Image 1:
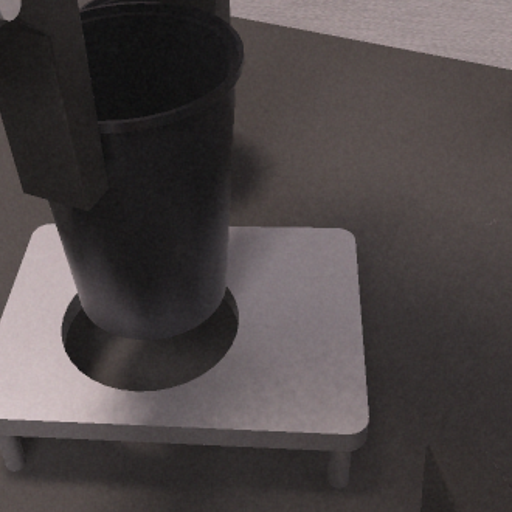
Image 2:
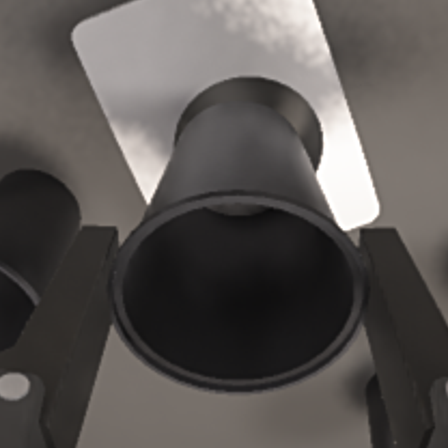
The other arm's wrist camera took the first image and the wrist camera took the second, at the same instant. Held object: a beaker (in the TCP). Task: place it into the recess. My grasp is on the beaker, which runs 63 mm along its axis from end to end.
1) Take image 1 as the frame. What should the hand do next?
It's lined up and straight, so guide it straight in.
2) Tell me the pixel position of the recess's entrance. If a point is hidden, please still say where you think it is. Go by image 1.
(149, 319)
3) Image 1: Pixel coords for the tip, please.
(152, 284)
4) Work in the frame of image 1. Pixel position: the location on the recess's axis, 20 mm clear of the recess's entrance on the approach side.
(141, 261)
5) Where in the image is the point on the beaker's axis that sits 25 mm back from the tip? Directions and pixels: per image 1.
(142, 205)
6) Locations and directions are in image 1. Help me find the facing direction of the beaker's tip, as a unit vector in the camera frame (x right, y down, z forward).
[0.07, 0.78, 0.62]
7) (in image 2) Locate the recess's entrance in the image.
(248, 148)
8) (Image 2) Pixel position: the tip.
(239, 161)
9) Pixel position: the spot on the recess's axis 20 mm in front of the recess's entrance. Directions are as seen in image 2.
(249, 179)
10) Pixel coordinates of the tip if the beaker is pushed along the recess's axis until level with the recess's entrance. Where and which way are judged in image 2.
(239, 146)
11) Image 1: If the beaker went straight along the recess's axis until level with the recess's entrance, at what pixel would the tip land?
(156, 312)
